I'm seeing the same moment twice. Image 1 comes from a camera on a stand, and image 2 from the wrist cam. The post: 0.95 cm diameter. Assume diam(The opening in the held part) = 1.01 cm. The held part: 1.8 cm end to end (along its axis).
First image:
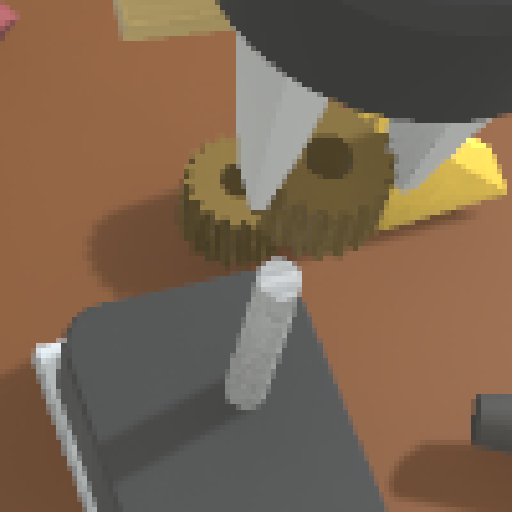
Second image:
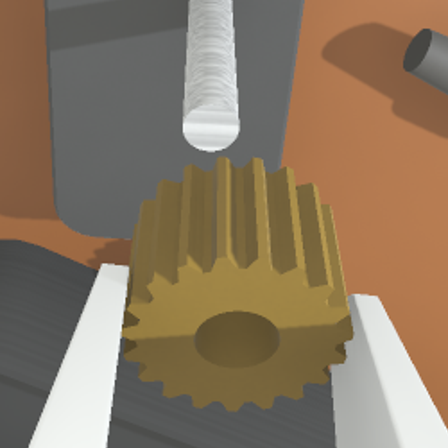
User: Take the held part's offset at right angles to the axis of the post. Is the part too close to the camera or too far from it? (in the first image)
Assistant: Too far
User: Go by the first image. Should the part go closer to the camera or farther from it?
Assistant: Closer
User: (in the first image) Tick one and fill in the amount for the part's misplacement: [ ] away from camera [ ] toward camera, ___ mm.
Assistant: Away from camera, 3.0 mm
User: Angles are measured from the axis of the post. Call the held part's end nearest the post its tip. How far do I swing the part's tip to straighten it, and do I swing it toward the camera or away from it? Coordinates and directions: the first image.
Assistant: 2°, toward the camera
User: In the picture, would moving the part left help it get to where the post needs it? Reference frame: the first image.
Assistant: Yes
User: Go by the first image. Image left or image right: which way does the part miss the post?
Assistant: Image right
